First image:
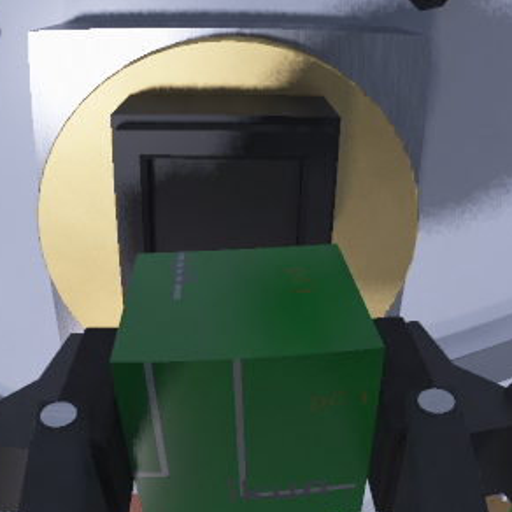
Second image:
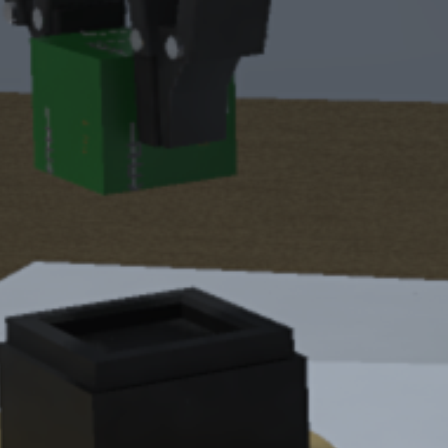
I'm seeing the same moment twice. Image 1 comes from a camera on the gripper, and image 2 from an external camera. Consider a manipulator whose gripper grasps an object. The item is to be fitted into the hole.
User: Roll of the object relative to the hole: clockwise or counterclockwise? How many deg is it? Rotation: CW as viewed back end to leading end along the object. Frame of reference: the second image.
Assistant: 3 degrees counterclockwise
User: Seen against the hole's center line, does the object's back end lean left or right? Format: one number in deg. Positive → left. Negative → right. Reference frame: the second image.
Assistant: -1
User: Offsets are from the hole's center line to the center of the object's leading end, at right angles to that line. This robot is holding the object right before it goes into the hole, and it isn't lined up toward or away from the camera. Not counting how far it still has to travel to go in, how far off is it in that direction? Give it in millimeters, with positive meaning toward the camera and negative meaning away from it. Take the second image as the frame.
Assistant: +4.2 mm
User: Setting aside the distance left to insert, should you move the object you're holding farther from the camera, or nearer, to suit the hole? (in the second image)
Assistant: Farther
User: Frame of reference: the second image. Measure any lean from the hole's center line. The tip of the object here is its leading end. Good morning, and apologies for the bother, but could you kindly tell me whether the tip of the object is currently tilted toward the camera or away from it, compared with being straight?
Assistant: Away
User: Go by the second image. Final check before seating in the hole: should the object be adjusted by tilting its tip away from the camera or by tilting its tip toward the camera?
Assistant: It should be adjusted by tilting its tip 2° toward the camera.
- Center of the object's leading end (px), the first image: [241, 332]
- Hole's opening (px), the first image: [224, 233]
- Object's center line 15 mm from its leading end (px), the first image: [245, 388]
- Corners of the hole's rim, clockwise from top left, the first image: [145, 160], [303, 162], [295, 298], [152, 297]
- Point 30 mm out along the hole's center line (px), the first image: [222, 304]
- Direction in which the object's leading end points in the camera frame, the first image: [-0.06, -0.30, 0.95]
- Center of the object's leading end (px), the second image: [134, 171]
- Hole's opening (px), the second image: [146, 322]
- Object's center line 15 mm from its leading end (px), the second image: [132, 103]
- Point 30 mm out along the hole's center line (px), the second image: [141, 189]
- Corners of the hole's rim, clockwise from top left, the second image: [44, 318], [180, 296], [251, 326], [110, 351]
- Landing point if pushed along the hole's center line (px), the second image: [141, 327]
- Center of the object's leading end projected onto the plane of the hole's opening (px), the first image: [238, 245]
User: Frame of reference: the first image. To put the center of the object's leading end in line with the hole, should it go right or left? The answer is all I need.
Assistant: Left
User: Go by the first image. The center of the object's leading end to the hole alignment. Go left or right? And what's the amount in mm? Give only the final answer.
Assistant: 3.3 mm left
